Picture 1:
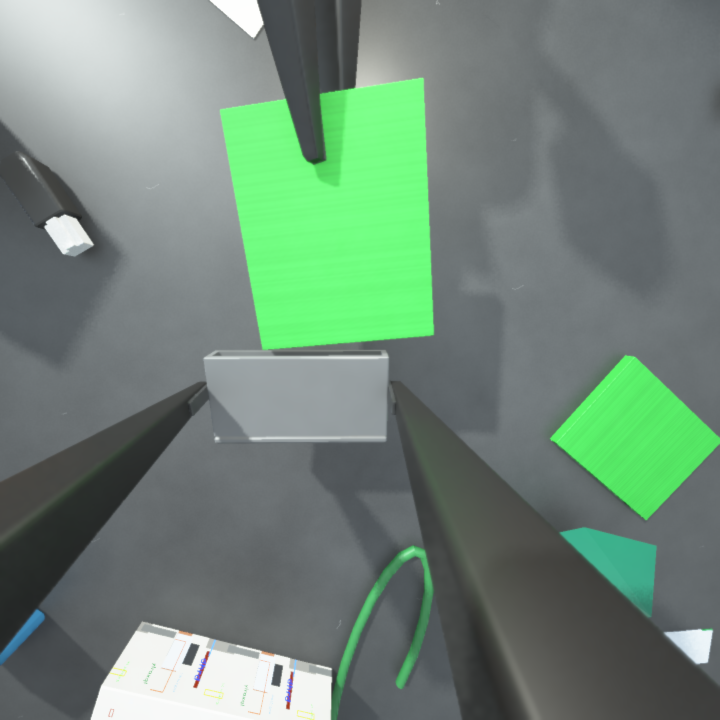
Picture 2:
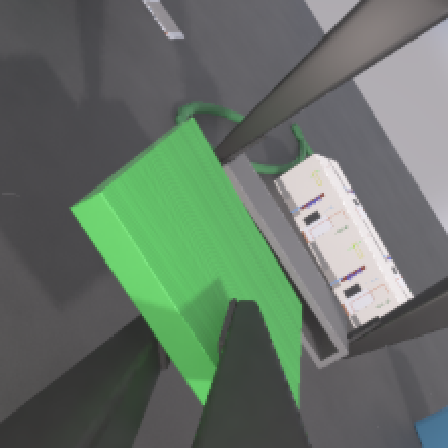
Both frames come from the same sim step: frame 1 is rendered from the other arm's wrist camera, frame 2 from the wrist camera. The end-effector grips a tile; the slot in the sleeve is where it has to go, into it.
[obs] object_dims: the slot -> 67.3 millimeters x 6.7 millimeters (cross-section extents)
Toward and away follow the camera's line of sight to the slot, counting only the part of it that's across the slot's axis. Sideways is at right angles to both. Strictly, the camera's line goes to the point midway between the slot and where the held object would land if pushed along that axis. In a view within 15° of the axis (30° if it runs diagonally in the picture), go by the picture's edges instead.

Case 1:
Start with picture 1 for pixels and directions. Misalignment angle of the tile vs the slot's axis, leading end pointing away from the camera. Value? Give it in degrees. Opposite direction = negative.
-2

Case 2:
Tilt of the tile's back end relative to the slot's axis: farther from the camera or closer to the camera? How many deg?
2 deg farther

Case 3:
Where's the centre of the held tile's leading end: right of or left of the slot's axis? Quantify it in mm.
19.4 mm right

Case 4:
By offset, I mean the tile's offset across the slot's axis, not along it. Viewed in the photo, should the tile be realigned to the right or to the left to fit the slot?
Left

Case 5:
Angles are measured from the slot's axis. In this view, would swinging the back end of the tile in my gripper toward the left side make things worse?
Yes

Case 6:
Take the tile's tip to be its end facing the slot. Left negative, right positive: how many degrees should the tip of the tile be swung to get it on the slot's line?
-6°

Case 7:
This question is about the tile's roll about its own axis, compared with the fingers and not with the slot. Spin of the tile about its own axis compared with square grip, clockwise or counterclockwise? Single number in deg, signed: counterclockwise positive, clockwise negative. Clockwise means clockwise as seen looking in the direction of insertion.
+27

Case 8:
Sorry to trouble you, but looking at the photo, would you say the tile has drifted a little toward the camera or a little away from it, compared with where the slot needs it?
toward

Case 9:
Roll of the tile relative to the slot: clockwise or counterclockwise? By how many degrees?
4 deg clockwise
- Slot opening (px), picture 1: [298, 353]
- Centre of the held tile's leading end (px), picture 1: [346, 341]
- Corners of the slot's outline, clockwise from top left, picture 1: [211, 356], [218, 351], [381, 351], [382, 355]
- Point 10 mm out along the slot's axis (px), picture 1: [297, 329]
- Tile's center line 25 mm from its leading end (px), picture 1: [339, 276]
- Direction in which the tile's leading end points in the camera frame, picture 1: [0.10, 0.96, 0.24]
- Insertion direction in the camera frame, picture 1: [0.00, 0.96, 0.27]
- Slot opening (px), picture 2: [274, 270]
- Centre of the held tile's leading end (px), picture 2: [241, 220]
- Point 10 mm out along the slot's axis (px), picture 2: [271, 280]
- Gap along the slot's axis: 5.3 mm
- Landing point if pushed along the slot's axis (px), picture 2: [243, 216]
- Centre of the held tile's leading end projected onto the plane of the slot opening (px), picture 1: [347, 354]

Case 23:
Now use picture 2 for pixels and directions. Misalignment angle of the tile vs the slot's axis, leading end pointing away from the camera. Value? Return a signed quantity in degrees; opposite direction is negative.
-4

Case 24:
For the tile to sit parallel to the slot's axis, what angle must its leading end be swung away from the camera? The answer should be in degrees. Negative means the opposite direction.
+4
